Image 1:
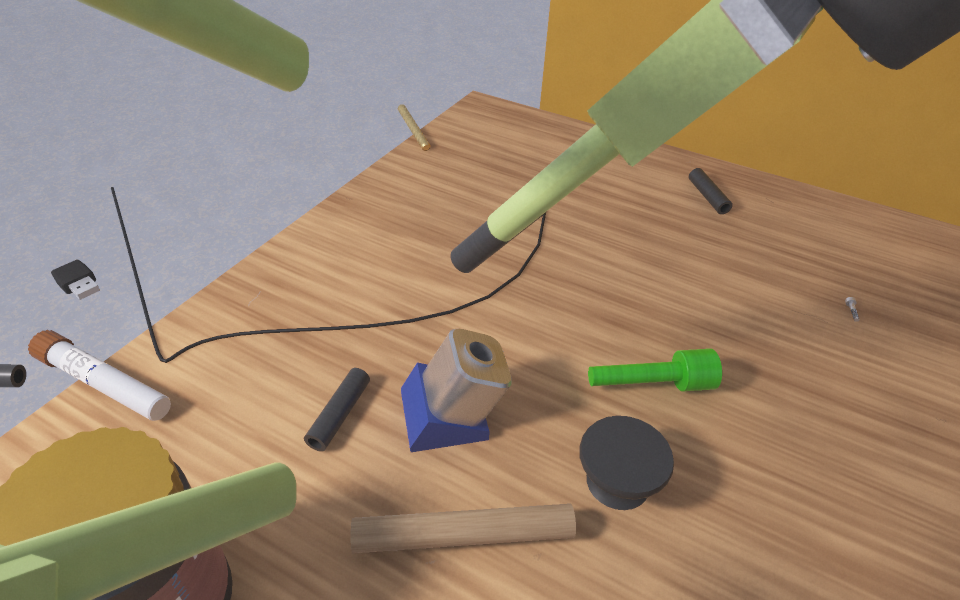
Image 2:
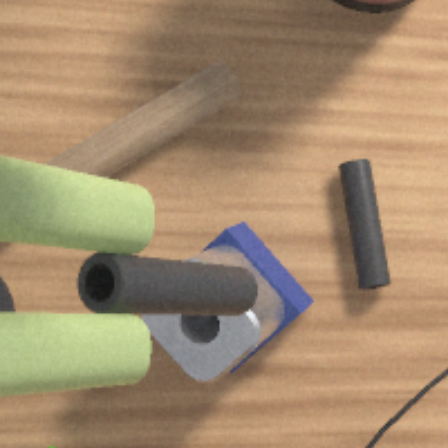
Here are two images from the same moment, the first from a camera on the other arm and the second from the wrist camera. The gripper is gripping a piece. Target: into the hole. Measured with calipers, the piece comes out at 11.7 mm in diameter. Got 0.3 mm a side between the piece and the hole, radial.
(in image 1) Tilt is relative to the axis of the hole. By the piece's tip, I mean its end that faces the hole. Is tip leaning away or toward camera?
away

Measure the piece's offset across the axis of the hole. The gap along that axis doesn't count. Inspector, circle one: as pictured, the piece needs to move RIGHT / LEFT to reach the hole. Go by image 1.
Right

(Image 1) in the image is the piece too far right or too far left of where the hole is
too far left

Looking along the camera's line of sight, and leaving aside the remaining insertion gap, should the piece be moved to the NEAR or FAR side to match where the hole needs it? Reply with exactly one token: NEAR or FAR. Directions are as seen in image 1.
FAR

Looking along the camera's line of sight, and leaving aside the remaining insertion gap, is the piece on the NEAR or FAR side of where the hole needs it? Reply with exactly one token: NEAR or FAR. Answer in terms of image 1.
NEAR

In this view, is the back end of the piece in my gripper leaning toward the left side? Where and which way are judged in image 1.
No

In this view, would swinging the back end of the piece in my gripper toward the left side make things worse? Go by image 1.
No
